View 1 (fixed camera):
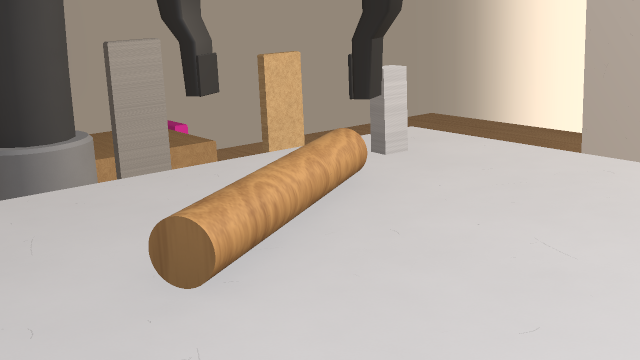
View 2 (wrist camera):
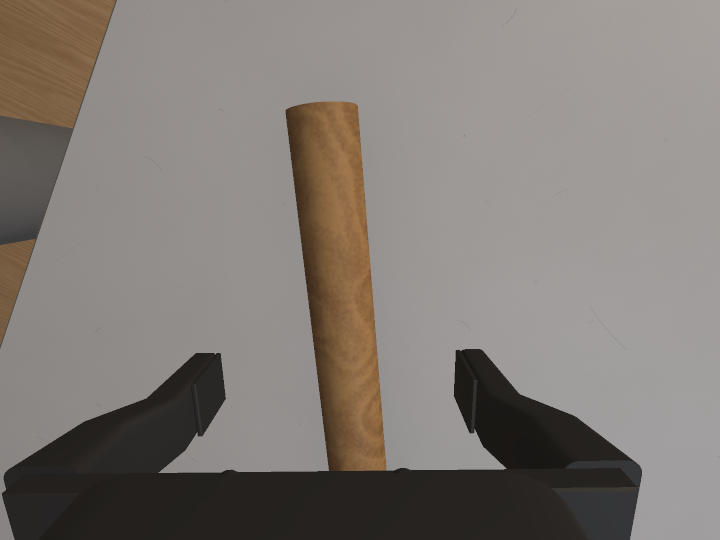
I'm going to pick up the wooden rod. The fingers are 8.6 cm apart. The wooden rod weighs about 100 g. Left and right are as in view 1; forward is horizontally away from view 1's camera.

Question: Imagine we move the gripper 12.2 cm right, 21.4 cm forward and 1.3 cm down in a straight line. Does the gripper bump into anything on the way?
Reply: No.
